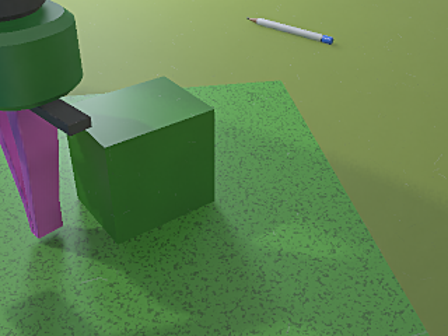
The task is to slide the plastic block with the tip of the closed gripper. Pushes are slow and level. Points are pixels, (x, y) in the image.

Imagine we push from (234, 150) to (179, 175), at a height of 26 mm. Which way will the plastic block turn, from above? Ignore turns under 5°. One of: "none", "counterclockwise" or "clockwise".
clockwise
